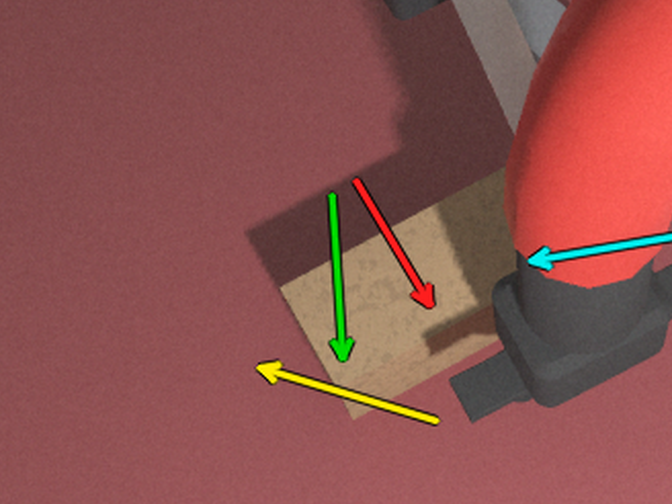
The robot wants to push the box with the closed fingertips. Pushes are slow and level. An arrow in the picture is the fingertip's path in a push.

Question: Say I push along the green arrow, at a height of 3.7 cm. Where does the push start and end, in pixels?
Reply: From [332, 195] to [342, 357]

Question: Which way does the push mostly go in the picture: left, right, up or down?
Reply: down

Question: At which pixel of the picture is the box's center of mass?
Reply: [427, 295]

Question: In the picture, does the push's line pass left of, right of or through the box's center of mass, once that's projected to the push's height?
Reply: Left of it

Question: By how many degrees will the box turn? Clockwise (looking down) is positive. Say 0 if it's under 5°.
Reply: -35
